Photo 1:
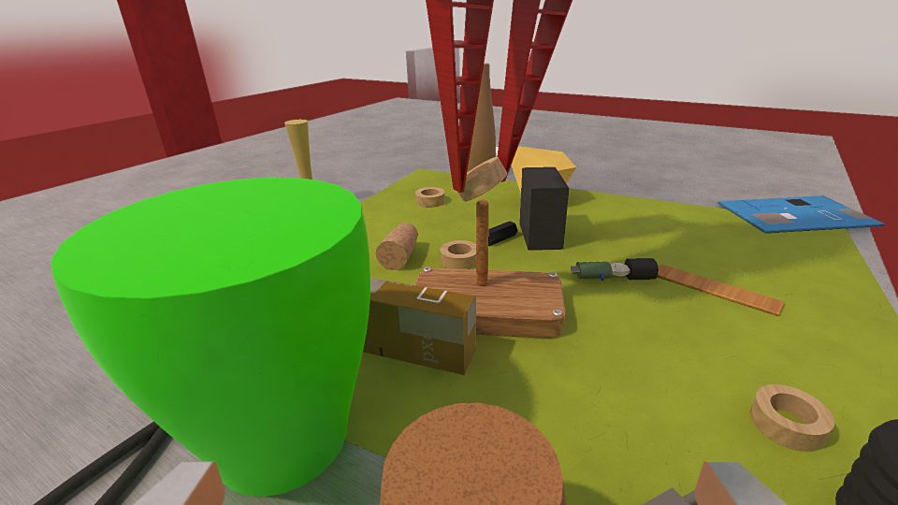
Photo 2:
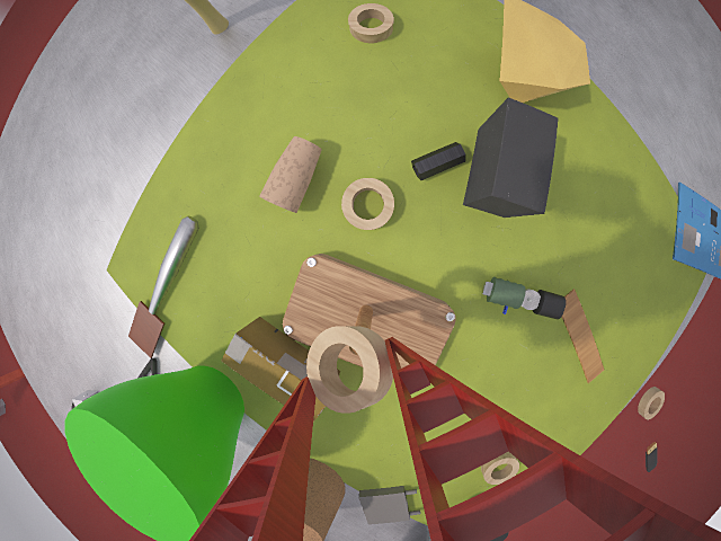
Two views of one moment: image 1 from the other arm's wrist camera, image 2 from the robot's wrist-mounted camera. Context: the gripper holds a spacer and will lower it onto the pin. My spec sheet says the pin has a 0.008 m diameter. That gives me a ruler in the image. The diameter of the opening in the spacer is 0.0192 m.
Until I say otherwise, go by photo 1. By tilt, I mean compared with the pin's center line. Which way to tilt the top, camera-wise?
Toward the camera.
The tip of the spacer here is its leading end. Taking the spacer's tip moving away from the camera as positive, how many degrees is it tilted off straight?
-7°
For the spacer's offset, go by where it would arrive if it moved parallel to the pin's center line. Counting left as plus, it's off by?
-1.5 mm
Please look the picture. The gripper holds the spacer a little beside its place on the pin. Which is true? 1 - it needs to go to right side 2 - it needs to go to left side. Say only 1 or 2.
2
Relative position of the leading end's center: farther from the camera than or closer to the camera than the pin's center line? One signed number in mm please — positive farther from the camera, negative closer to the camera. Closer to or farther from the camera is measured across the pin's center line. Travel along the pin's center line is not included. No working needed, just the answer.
-3.6
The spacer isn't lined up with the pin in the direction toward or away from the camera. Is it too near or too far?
Too near
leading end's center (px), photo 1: (485, 187)
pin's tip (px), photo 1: (482, 201)
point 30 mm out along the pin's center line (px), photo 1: (482, 153)
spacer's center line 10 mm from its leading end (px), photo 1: (476, 173)
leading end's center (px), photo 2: (357, 367)
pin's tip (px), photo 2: (358, 347)
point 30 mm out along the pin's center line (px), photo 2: (350, 381)
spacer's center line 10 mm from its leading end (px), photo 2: (341, 369)
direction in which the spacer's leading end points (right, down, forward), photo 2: [0.53, 0.16, 0.83]
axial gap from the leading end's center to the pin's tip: 10.6 mm
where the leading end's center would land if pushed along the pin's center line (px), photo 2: (359, 356)
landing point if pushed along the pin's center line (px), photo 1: (484, 203)
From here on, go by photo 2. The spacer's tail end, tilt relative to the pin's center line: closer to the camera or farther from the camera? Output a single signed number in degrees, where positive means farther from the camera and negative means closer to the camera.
-11
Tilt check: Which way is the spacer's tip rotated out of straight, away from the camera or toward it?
The tip is rotated 11° away from the camera.
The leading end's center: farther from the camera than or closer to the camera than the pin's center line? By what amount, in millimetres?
3.7 mm farther
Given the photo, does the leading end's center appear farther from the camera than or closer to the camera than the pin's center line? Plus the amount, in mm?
3.7 mm farther
